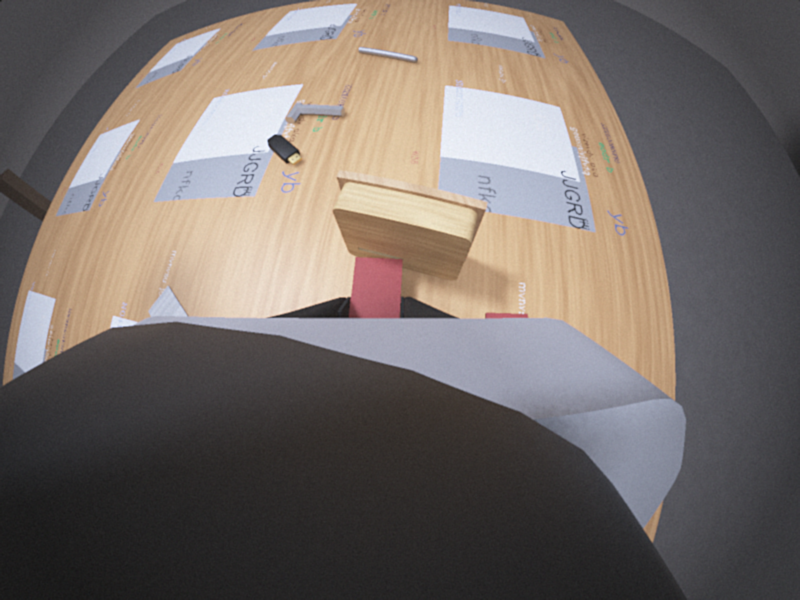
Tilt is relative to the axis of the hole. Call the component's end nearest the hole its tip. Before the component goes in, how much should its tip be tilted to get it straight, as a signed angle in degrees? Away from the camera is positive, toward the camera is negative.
-3°
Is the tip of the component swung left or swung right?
It's swung left.
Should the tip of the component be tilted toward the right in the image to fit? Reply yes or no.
yes
